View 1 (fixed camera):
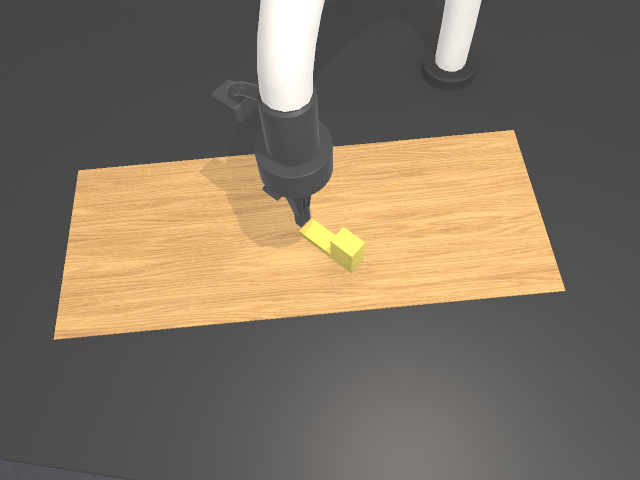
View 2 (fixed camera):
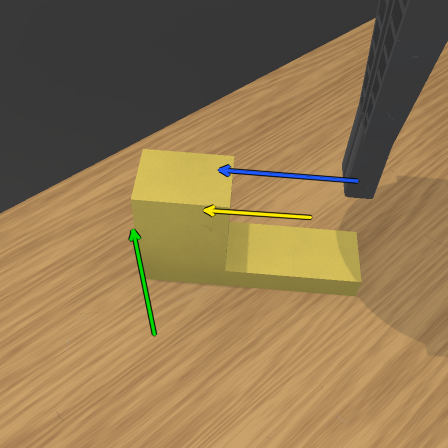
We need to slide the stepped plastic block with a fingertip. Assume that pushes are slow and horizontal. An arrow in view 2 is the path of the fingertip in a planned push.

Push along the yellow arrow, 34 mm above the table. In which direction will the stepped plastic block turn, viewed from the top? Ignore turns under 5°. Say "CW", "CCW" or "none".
none
